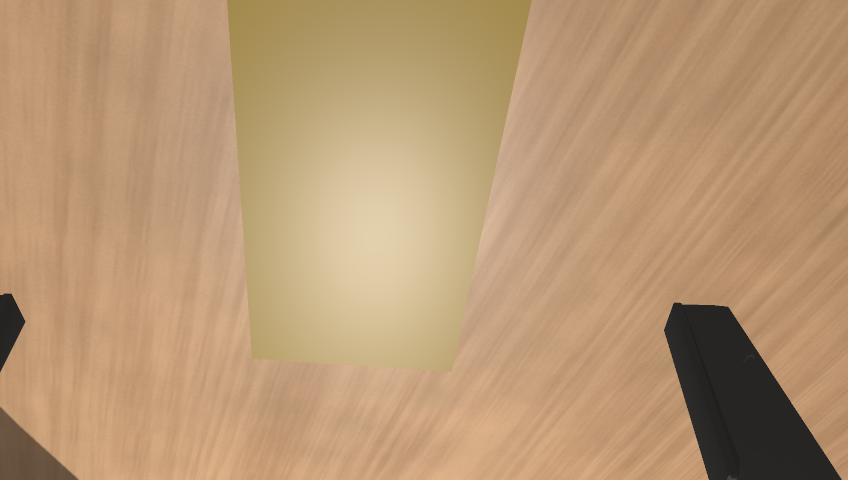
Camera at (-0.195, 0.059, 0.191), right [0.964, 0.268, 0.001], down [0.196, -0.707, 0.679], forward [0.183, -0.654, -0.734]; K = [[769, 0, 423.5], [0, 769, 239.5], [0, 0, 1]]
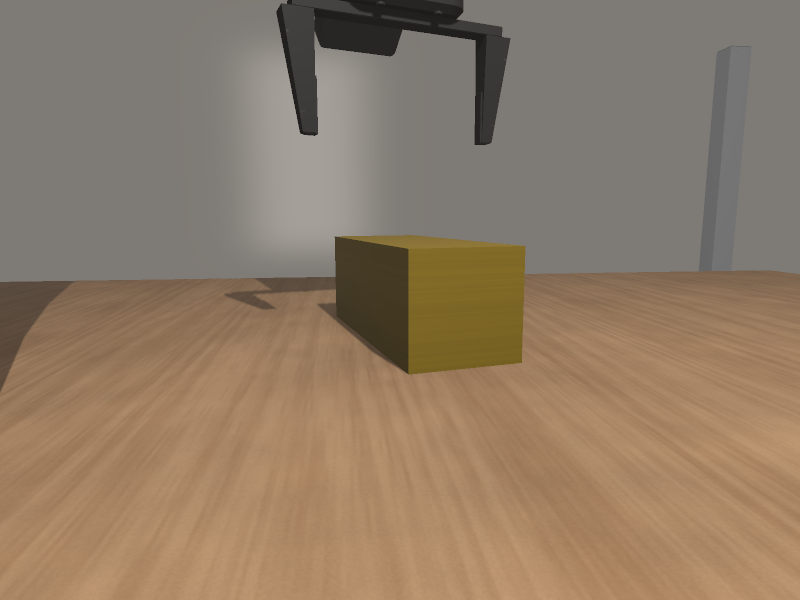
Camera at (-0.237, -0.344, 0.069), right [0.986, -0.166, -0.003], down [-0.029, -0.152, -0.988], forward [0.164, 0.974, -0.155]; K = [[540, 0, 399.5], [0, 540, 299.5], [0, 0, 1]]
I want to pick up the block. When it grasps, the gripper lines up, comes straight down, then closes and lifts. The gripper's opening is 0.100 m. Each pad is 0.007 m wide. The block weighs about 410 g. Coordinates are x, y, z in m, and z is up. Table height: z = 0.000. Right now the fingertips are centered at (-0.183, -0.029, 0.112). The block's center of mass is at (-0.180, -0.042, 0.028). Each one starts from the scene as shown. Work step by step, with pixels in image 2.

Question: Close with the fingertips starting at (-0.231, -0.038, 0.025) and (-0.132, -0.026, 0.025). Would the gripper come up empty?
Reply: Open fingertips: (320, 294) and (482, 286)
Their height above the table: 0.025 m
Way in: clear.
The fingers overlap it by 0.030 m from their tips.
Width at the pads: 0.056 m
Once gripped, the pads press on it head-on.
Weight: about 410 g
Center of mass: (411, 288), 0.010 m horizontally from the middle of where it's gripped
The pads can hold that.
Answer: No

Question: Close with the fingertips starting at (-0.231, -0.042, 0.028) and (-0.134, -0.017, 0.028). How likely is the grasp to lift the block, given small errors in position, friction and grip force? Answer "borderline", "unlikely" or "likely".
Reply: Open fingertips: (320, 290) and (474, 281)
Their height above the table: 0.028 m
Way in: clear.
The fingers overlap it by 0.027 m from their tips.
Width at the pads: 0.056 m
Once gripped, the pads press on it about 5° from head-on.
Weight: about 410 g
Center of mass: (411, 288), 0.013 m horizontally from the middle of where it's gripped
The pads can hold that.
Answer: likely

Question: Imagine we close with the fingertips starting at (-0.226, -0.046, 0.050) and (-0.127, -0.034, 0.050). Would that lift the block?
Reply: Open fingertips: (329, 251) and (495, 247)
Their height above the table: 0.050 m
Way in: clear.
The fingers overlap it by 0.005 m from their tips.
Width at the pads: 0.056 m
Once gripped, the pads press on it head-on.
Weight: about 410 g
Center of mass: (411, 288), 0.002 m horizontally from the middle of where it's gripped
The pads can hold that.
Answer: Yes

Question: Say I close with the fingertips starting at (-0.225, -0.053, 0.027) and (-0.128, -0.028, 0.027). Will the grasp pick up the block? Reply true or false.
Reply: Open fingertips: (332, 293) and (489, 283)
Their height above the table: 0.027 m
Way in: clear.
The fingers overlap it by 0.028 m from their tips.
Width at the pads: 0.056 m
Once gripped, the pads press on it about 5° from head-on.
Weight: about 410 g
Center of mass: (411, 288), 0.002 m horizontally from the middle of where it's gripped
The pads can hold that.
Answer: true

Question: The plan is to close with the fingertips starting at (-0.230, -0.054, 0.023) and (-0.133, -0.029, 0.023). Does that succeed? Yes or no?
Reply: Open fingertips: (324, 302) and (482, 291)
Their height above the table: 0.023 m
Way in: clear.
The fingers overlap it by 0.032 m from their tips.
Width at the pads: 0.057 m
Once gripped, the pads press on it about 5° from head-on.
Weight: about 410 g
Center of mass: (411, 288), 0.001 m horizontally from the middle of where it's gripped
The pads can hold that.
Answer: Yes
